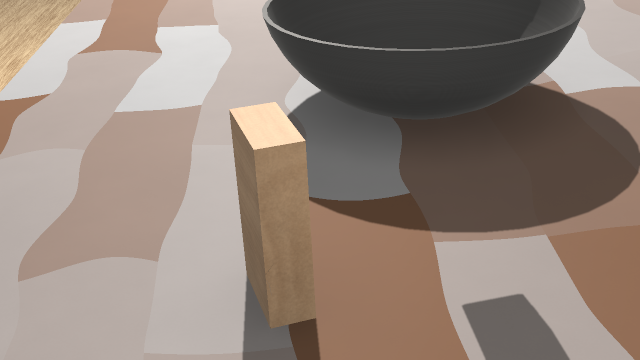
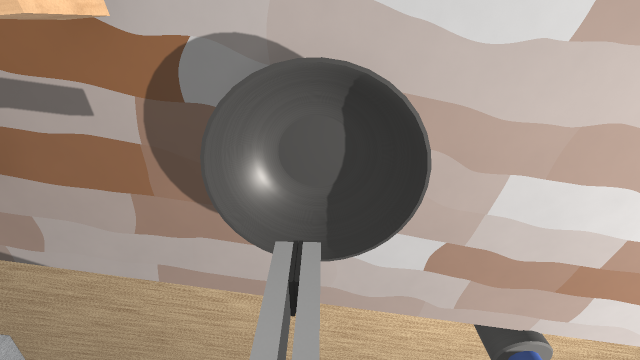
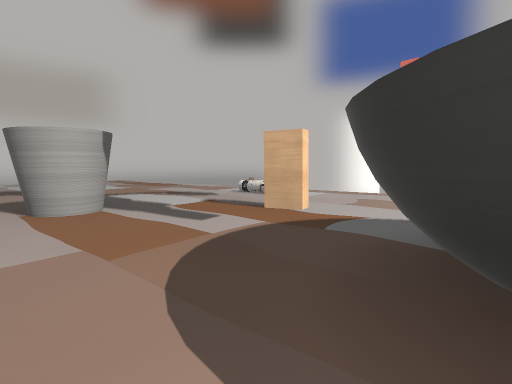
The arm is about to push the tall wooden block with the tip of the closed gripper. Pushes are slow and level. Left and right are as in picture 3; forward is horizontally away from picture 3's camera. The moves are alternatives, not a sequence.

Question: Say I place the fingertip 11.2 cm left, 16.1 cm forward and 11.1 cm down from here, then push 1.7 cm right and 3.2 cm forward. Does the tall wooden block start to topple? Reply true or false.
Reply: true

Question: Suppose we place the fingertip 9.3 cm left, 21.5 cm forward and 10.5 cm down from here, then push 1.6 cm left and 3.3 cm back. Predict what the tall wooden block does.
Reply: It starts to tip over.
